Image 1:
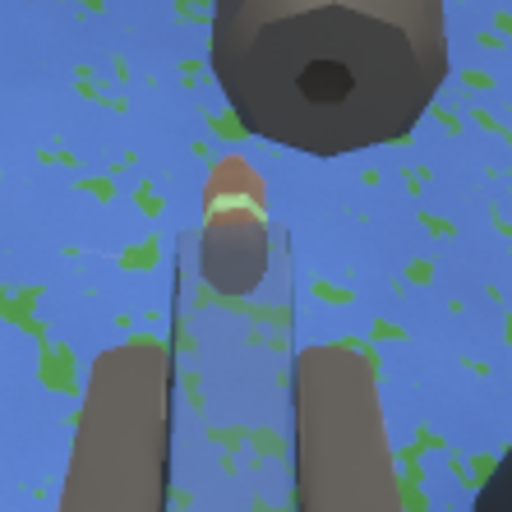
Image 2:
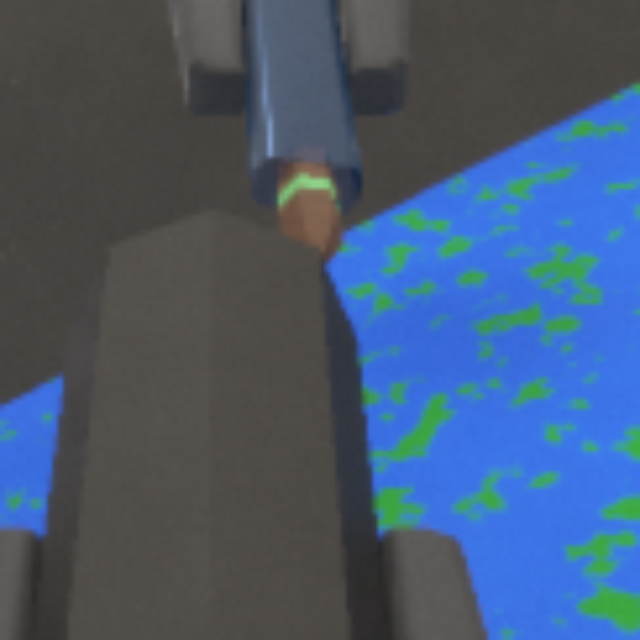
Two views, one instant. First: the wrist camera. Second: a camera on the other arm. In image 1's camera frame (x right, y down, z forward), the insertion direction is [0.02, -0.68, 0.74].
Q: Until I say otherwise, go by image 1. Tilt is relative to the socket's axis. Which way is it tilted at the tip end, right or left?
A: left
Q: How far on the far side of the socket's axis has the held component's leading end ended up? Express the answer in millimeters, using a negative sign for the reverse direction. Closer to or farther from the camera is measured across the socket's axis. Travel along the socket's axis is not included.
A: 1
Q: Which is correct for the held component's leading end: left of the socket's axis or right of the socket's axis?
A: left
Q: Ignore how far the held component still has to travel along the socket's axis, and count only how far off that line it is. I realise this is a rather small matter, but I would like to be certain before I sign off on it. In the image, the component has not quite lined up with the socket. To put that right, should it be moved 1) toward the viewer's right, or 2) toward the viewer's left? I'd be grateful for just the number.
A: 1
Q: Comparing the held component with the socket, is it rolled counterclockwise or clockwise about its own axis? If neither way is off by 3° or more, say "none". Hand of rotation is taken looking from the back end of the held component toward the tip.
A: counterclockwise
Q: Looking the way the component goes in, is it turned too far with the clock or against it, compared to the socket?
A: Against it
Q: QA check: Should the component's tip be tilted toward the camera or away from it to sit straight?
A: The tip should be tilted 5° toward the camera.
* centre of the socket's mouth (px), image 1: (325, 82)
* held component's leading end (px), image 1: (234, 164)
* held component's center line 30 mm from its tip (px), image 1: (232, 416)
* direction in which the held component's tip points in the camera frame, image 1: [0.00, -0.61, 0.79]
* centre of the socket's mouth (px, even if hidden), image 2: (218, 324)
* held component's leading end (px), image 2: (315, 260)
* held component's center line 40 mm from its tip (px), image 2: (289, 27)
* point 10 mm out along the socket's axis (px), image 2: (218, 259)
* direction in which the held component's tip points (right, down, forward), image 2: [0.02, 0.63, -0.78]
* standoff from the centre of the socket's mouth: 11 mm
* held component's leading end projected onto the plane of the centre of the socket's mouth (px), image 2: (320, 331)
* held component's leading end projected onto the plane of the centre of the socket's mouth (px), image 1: (239, 85)
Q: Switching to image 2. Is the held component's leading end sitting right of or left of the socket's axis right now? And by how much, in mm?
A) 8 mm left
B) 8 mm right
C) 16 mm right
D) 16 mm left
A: B
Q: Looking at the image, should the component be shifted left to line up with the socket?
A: Yes
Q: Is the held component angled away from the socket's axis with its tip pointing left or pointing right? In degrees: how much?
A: right, 1°
